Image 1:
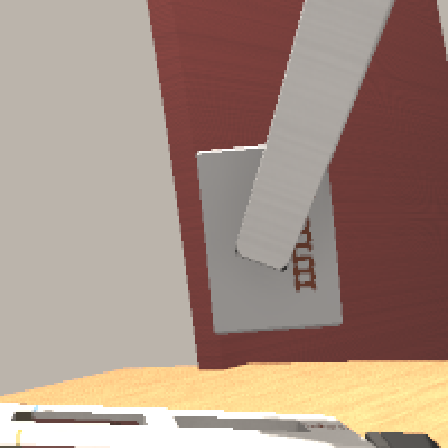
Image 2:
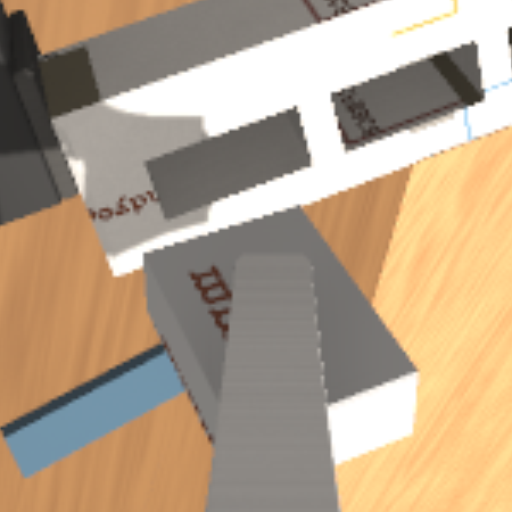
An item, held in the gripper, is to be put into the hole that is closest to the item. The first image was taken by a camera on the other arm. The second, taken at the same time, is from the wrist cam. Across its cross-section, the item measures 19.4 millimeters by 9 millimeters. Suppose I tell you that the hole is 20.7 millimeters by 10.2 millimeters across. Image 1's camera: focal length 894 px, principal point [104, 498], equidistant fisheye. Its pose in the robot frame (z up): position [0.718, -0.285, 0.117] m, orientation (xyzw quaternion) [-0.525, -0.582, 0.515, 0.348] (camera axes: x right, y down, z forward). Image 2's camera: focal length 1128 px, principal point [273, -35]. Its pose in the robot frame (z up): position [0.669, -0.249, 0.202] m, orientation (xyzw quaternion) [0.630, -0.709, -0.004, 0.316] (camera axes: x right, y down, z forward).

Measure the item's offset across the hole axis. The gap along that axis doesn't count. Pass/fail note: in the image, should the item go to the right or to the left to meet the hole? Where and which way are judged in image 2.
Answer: To the right

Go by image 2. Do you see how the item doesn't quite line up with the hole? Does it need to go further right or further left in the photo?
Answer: It needs to go further right.

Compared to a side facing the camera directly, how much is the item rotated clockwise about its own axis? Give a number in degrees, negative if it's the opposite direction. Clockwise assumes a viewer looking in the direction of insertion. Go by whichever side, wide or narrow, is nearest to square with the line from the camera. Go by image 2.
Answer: 21

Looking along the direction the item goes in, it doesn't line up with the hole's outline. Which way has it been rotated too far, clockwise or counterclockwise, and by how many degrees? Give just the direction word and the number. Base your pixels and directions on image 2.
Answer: clockwise 12

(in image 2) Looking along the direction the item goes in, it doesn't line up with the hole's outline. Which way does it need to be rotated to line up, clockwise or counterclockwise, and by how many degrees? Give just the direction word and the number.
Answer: counterclockwise 12

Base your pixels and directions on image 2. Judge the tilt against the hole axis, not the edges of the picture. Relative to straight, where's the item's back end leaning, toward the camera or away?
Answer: It's leaning away from the camera.

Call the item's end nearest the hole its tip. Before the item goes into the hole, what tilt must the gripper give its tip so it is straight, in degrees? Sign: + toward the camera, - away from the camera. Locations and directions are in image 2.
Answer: -4°

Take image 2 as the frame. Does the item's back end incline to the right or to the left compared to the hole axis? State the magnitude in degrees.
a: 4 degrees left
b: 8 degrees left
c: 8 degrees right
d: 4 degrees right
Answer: c

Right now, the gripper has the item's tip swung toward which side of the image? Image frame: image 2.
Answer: Left

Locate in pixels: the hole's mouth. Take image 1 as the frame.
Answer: [240, 423]

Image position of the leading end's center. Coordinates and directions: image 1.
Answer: [278, 328]

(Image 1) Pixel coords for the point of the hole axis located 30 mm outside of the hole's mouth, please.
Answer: [251, 229]

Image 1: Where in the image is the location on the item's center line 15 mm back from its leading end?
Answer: [269, 232]

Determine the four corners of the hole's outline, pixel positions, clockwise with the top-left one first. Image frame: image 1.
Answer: [172, 415], [297, 420], [312, 432], [178, 427]

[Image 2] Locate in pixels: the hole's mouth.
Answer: [231, 163]

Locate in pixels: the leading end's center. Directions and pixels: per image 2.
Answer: [222, 255]

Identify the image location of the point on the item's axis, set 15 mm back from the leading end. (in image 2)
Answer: [276, 345]

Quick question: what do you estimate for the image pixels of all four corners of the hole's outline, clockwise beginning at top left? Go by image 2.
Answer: [144, 161], [297, 105], [313, 165], [165, 221]

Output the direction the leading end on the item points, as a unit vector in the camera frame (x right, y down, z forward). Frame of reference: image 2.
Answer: [-0.42, -0.44, 0.80]

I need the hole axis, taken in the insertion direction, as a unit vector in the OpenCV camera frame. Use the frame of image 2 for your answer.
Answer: [-0.28, -0.43, 0.86]

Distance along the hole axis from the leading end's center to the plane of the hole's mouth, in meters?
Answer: 0.015 m

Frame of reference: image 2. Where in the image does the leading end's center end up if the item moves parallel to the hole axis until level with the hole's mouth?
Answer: [194, 178]

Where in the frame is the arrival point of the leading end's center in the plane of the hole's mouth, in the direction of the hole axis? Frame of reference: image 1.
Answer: [272, 424]

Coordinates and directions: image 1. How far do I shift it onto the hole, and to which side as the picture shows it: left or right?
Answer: 5 mm to the left

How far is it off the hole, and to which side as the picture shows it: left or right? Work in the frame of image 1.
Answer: 5 mm to the right
